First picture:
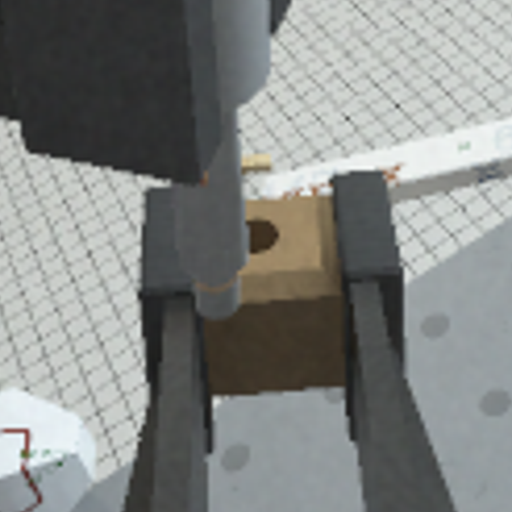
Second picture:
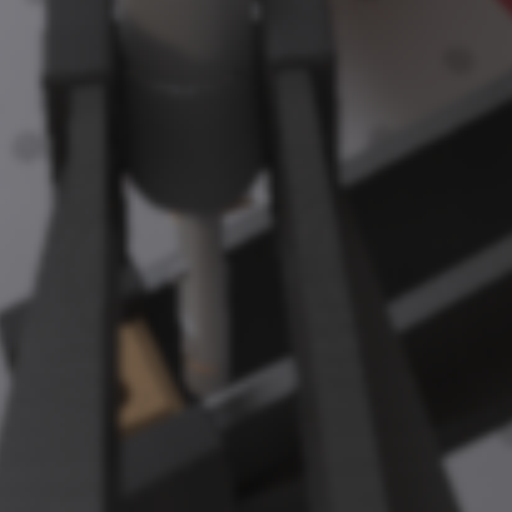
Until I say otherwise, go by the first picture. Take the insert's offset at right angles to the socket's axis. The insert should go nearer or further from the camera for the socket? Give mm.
Further, 10 mm.

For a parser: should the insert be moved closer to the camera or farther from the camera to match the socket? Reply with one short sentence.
It should be moved farther from the camera.

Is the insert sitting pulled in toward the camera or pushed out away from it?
Pulled in toward the camera, 10 mm.

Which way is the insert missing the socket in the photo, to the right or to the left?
It's missing it to the left.

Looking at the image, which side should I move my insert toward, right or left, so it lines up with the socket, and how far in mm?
Right, 5 mm
